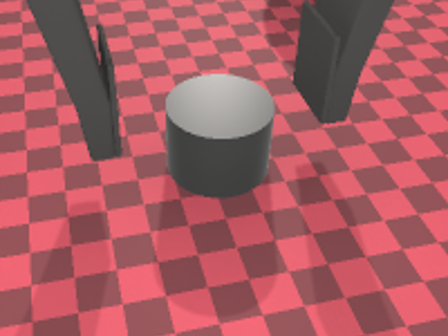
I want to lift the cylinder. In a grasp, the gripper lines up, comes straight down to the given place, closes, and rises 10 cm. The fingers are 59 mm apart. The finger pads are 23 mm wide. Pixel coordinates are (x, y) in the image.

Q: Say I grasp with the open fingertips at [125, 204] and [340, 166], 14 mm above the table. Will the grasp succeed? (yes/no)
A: no
